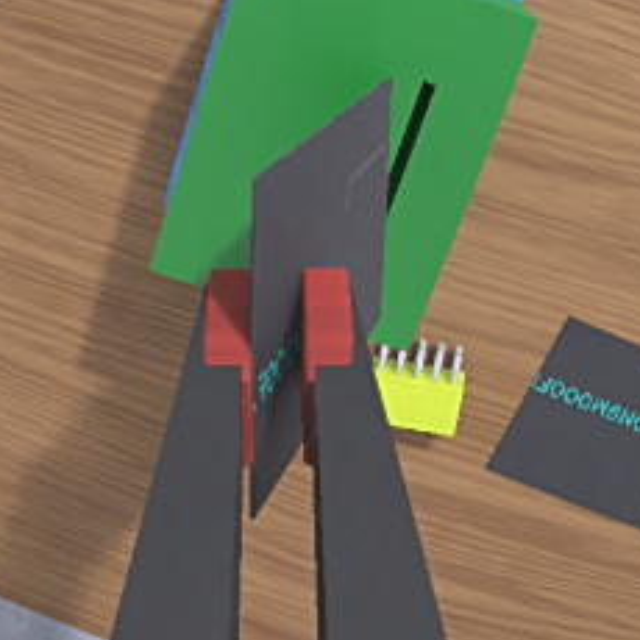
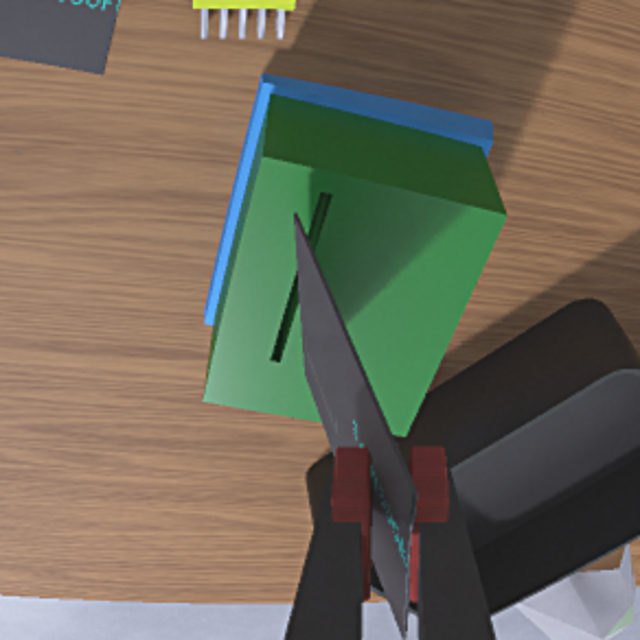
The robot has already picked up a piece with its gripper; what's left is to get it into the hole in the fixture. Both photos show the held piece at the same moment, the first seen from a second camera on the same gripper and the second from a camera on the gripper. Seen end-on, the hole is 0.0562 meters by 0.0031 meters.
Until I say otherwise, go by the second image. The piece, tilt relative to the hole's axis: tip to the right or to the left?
Left
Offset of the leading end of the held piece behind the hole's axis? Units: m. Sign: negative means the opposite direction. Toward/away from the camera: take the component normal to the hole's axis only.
0.0016
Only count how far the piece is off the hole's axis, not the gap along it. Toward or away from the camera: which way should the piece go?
Toward the camera
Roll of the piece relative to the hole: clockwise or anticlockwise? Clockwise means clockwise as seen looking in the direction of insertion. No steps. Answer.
Anticlockwise
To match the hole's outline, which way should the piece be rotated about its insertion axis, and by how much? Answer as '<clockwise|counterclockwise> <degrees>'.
clockwise 17
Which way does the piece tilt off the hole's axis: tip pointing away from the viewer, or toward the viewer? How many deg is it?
Toward, 2°
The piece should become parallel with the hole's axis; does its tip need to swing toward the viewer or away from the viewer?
Away
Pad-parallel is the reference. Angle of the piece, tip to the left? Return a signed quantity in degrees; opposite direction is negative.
18
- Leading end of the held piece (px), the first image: (385, 200)
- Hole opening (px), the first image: (386, 200)
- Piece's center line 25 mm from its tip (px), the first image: (357, 235)
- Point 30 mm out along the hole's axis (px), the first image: (389, 252)
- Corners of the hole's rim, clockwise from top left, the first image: (423, 80), (436, 85), (351, 311), (338, 307)
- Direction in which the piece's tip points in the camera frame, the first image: [0.31, -0.21, 0.93]
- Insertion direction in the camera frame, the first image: [0.08, -0.28, 0.96]
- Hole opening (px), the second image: (298, 283)
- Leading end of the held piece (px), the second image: (300, 299)
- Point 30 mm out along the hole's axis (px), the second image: (297, 358)
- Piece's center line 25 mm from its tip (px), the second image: (325, 363)
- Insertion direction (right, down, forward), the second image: [-0.08, -0.64, 0.76]
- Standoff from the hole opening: 0.0048 m
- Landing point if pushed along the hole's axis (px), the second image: (300, 288)
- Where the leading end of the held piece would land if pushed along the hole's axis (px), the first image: (384, 193)
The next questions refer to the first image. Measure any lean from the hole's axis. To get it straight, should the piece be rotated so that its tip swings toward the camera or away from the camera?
Toward the camera
